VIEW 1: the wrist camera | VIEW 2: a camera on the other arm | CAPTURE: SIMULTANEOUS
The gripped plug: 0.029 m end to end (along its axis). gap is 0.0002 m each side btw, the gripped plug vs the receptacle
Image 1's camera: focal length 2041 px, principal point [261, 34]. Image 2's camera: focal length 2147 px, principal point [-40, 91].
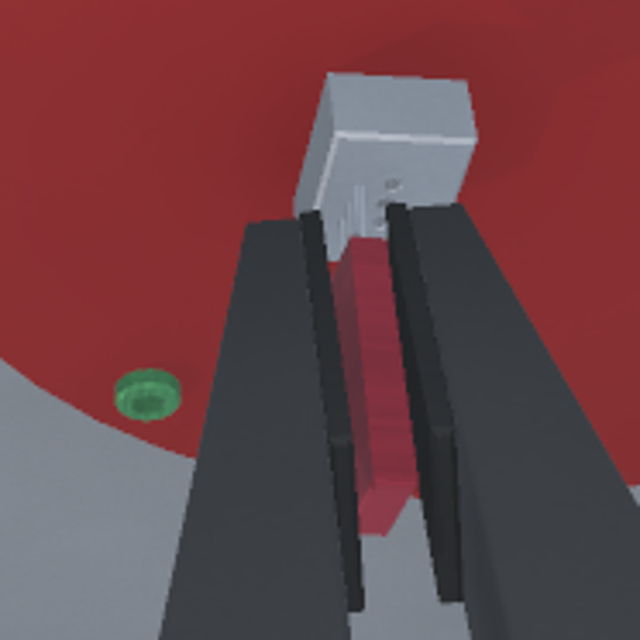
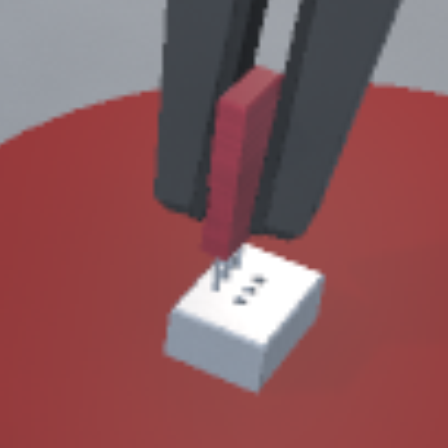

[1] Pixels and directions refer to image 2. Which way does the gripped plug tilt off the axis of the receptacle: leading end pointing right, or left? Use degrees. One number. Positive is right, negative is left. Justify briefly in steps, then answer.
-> Leading end at [226, 277]
20 mm back along its center line: [243, 147]
If it were straight, that would be at [249, 141]
The difference has a component of 5.0 px left
At about 8.8 px/mm, that's 5.0 / 8.8 = 0.6 mm
Its rear end leans asin(0.6 / 20) = 2° that way, so its leading end points right
Answer: +2
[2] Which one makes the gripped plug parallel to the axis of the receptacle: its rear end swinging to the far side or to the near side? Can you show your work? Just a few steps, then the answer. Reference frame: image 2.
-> Leading end at [226, 277]
20 mm back along its center line: [243, 147]
If it were straight, that would be at [249, 141]
The difference has a component of 6.4 px to the near side
At about 4.75 px/mm, that's 6.4 / 4.75 = 1.3 mm
Its rear end leans asin(1.3 / 20) = 4° that way, so its leading end points to the far side
Answer: far side
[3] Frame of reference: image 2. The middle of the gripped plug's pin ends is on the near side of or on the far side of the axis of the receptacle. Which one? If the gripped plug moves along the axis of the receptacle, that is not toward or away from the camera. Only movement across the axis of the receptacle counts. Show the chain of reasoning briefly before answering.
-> Image 2: leading end at [226, 277], receptacle at [249, 290]
Image 1: leading end at [350, 205], receptacle at [386, 204]
Let g be the gap along the axis, d the offset away from image 2's camera, and s the offset to the right in image 2
s ≈ -3.0 mm
In image 2 it looks 1.0 mm out along the axis: 0.8 g + 0.6 d = 1.0
In image 1 it looks -0.4 mm out along the axis: 0.78 g - 0.63 d - 0.03 s = -0.4
Solving: g = 0.3 mm, d = 1.2 mm
Answer: far side
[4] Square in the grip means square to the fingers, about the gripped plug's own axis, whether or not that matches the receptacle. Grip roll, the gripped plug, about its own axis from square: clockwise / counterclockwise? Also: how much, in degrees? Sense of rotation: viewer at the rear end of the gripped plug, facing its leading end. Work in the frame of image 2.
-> clockwise, 16°
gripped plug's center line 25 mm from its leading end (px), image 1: [376, 466]
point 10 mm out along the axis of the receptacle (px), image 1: [399, 297]
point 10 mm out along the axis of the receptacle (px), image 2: [261, 223]
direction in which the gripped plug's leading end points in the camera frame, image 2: [-0.03, 0.80, 0.59]
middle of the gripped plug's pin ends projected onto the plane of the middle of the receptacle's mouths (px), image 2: [225, 280]
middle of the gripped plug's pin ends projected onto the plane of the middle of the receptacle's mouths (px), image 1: [350, 201]
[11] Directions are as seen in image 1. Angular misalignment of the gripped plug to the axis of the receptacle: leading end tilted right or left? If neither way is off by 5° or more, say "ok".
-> ok
